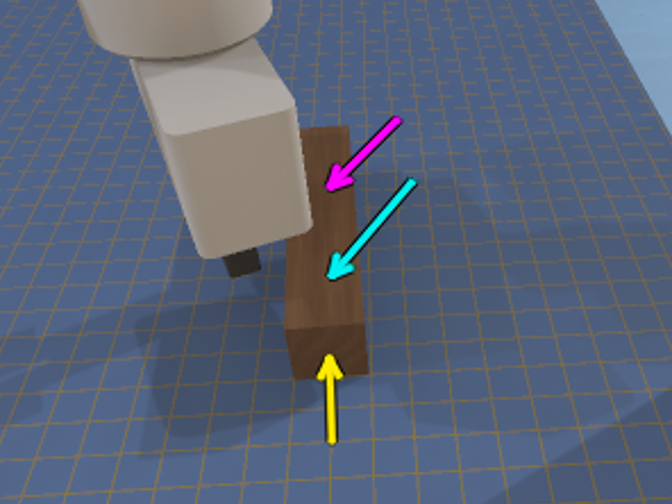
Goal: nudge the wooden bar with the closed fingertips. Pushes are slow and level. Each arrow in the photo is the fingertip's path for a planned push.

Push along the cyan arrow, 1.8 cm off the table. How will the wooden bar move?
It slides, and turns clockwise by about 10° (seen from above).
